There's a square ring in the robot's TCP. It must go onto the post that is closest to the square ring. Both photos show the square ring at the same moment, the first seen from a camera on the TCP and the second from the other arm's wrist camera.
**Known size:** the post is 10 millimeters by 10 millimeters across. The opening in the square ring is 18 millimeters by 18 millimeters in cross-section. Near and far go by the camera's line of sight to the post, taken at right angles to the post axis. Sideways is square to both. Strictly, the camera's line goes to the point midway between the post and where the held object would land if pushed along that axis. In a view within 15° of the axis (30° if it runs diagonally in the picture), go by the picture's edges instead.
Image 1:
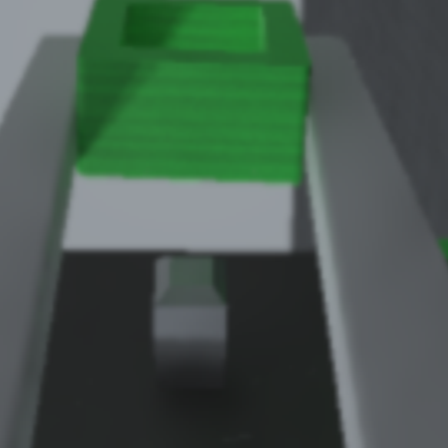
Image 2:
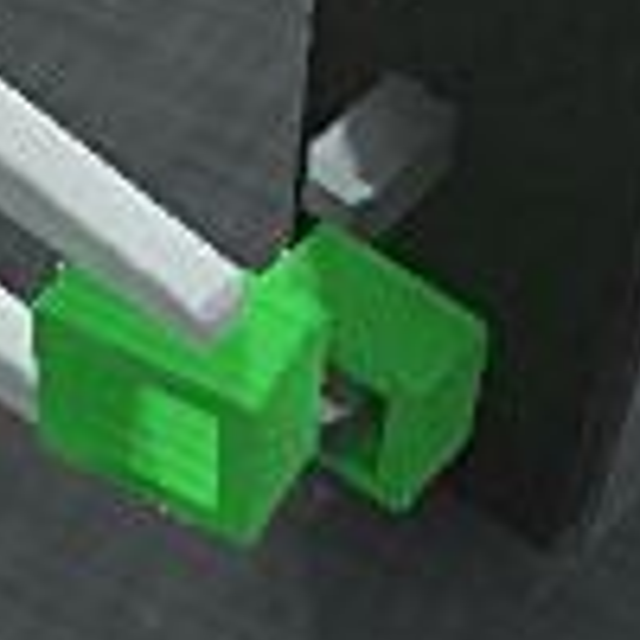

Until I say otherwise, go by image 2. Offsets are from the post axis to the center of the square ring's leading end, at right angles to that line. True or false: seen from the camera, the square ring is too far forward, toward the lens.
True

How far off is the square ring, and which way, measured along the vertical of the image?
1.0 mm toward the bottom

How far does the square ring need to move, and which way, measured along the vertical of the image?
1.0 mm toward the top

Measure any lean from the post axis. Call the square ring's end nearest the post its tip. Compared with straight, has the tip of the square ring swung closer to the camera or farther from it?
farther

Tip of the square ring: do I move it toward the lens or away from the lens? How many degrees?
Toward the lens, 2.6°

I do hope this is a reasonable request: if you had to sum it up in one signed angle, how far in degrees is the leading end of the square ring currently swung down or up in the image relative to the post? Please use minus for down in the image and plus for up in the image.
+9.8°

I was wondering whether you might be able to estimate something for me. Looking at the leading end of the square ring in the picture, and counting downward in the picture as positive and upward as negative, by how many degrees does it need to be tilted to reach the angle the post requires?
+9.8°
